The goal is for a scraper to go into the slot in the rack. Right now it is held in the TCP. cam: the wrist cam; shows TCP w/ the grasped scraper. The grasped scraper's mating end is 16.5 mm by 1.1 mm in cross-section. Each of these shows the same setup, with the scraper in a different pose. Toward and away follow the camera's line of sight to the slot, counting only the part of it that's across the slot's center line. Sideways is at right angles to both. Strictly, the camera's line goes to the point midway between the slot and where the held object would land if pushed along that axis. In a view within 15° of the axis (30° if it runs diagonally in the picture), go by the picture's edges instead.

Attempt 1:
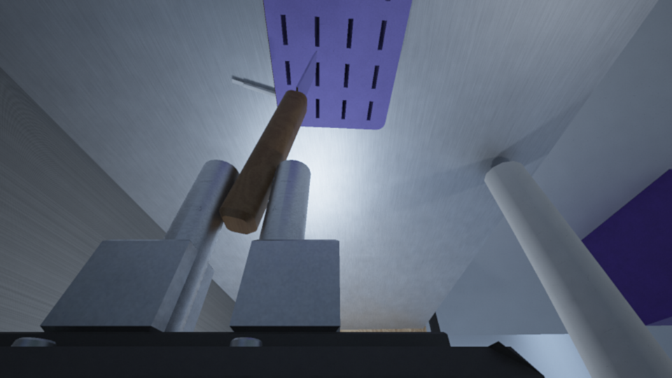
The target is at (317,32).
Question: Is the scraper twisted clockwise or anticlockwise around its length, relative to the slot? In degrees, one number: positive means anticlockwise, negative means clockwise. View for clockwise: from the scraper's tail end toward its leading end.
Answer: -5.4
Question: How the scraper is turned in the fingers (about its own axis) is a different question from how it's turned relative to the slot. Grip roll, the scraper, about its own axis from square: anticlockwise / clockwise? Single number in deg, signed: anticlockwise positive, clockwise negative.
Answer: -8.0
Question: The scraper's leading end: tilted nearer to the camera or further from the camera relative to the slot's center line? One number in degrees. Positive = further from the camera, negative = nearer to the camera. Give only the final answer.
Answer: -5.3
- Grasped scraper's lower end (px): (315,62)
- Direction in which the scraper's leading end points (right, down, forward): [0.16, -0.76, 0.63]
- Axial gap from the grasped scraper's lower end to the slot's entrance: 28.1 mm

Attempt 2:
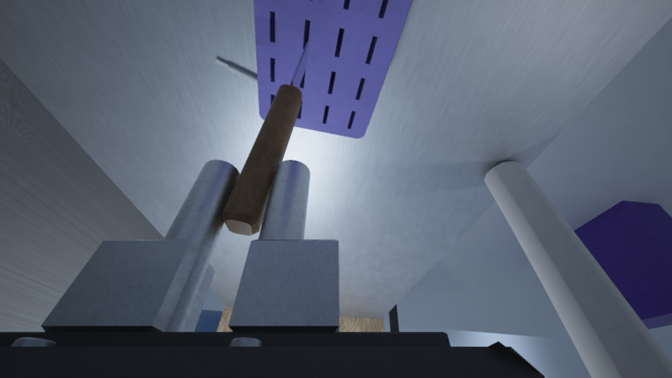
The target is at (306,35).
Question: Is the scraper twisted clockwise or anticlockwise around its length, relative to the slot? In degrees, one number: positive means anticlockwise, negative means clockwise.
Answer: -1.0
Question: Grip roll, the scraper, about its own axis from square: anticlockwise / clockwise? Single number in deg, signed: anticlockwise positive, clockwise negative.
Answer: -11.7
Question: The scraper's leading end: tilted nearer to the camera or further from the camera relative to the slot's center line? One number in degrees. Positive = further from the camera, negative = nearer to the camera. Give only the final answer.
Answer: -4.7
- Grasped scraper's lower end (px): (307,52)
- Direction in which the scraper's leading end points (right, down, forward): [0.12, -0.80, 0.59]
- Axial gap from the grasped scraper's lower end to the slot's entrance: 20.6 mm

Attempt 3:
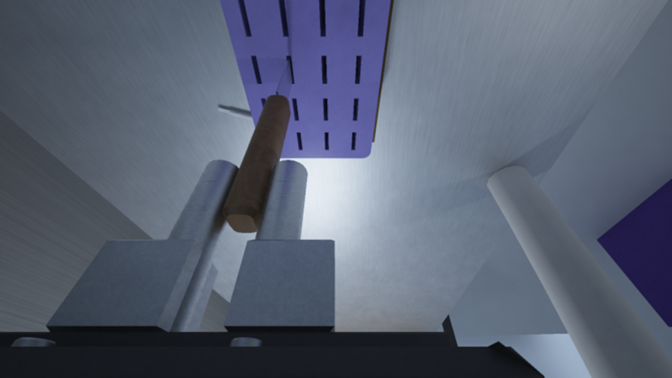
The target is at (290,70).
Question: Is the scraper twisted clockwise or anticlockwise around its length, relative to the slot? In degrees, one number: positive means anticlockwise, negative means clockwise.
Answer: 0.0
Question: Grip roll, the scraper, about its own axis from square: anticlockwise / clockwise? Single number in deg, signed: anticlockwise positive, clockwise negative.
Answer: 0.0
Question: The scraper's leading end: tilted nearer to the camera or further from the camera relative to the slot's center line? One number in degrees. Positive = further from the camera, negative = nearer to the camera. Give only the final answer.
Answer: 0.0
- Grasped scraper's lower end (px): (290,70)
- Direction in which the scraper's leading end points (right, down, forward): [0.00, -0.73, 0.68]
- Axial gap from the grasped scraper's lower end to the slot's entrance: 0.5 mm

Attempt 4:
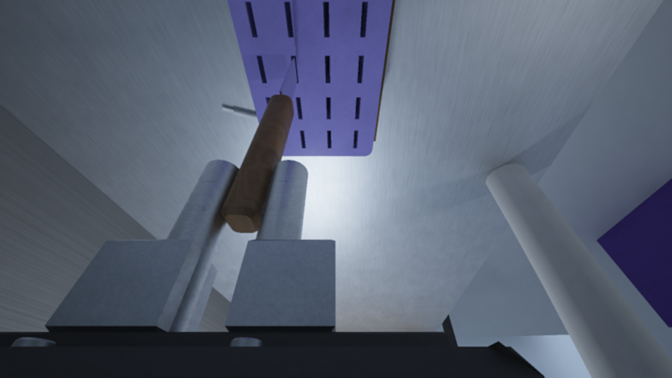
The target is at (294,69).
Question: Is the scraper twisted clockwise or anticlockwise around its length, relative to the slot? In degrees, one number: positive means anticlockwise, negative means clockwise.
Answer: 0.0
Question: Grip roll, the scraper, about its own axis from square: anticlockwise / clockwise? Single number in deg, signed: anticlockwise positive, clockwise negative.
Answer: 0.0
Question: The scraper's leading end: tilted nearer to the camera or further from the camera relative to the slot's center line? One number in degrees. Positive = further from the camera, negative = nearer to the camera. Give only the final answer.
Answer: -1.3
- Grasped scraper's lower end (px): (295,69)
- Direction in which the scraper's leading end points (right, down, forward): [0.03, -0.73, 0.68]
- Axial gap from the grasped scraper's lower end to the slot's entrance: 6.2 mm

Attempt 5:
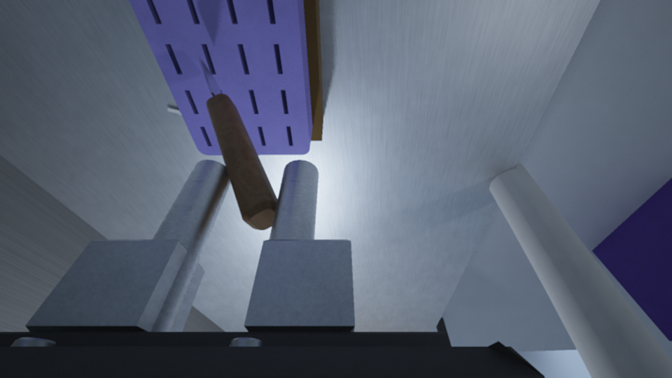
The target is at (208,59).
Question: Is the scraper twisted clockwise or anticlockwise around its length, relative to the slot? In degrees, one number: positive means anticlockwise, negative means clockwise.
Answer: 16.1
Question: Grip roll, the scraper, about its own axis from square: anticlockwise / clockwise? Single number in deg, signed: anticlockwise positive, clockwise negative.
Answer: 14.4
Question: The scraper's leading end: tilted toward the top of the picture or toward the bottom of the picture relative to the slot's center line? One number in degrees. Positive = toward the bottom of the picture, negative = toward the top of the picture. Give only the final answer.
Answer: -6.2
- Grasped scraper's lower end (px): (206,67)
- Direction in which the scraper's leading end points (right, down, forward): [-0.45, -0.69, 0.57]
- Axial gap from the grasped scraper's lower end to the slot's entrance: 12.8 mm
